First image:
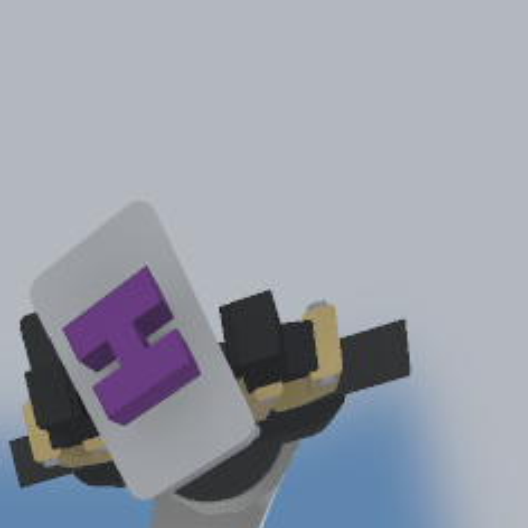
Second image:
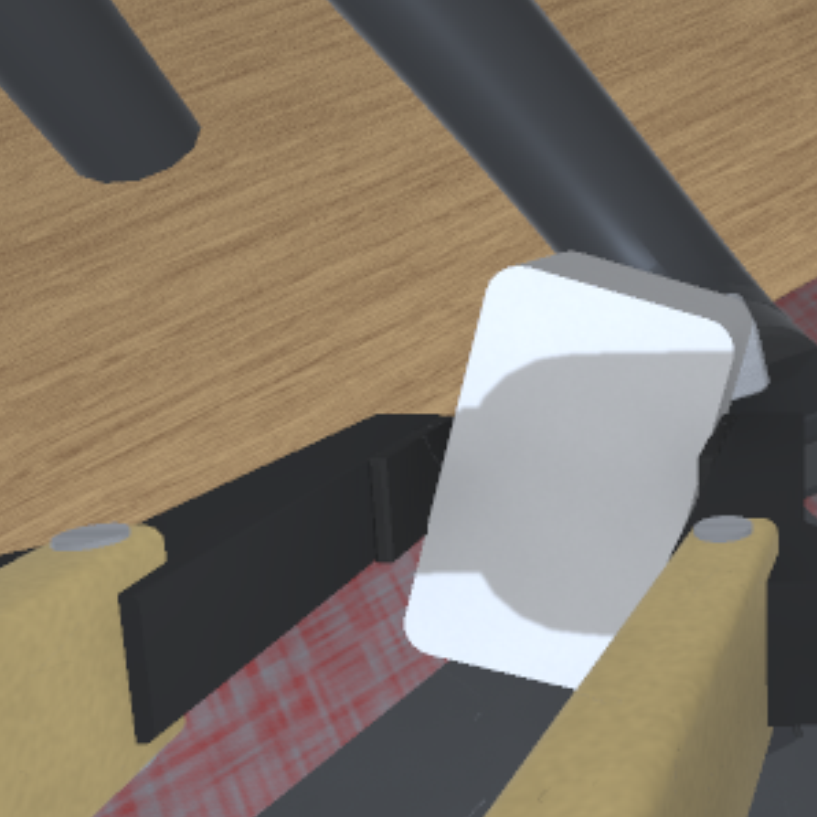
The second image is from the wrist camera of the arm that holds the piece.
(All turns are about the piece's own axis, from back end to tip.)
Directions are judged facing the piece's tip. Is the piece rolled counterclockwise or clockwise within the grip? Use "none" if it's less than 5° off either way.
counterclockwise
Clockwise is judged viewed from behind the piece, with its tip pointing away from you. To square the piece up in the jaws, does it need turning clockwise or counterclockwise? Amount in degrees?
16.4° counterclockwise
